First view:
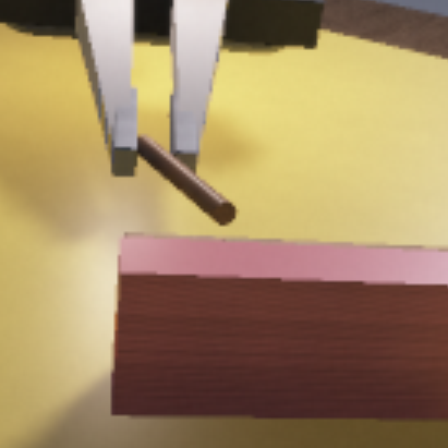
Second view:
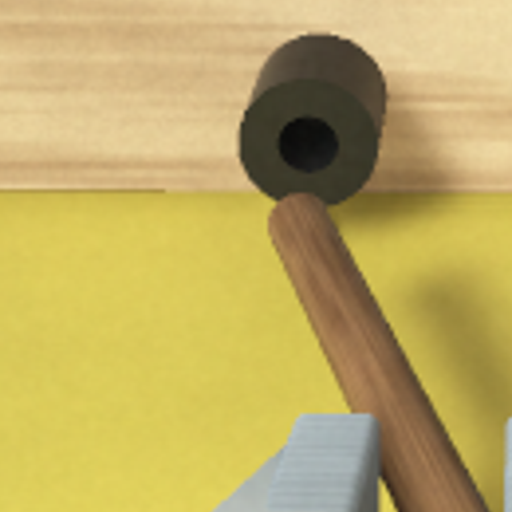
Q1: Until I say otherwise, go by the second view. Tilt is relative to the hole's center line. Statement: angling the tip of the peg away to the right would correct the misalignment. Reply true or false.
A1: true
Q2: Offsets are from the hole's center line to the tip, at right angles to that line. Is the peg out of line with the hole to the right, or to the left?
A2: right
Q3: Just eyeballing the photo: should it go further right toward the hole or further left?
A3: It should go further left.
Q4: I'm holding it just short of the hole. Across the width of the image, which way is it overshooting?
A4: To the right.
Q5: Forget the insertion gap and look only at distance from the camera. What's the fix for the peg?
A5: Move it away from the camera.
